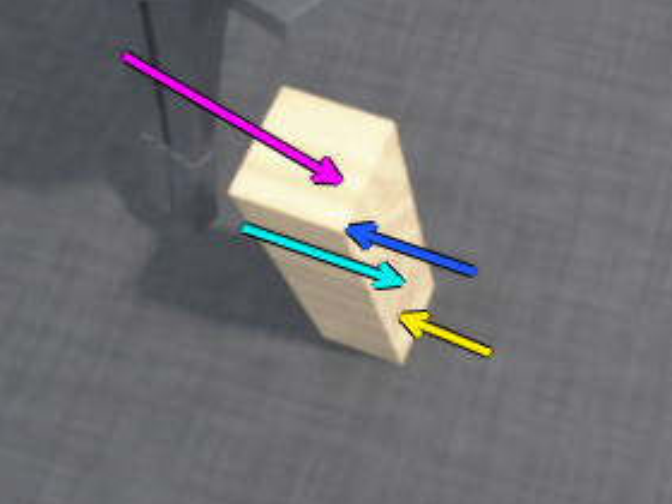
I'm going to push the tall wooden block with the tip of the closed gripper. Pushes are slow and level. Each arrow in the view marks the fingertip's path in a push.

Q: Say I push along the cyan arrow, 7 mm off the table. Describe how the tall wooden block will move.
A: It slides, and turns clockwise by about 60° (seen from above).
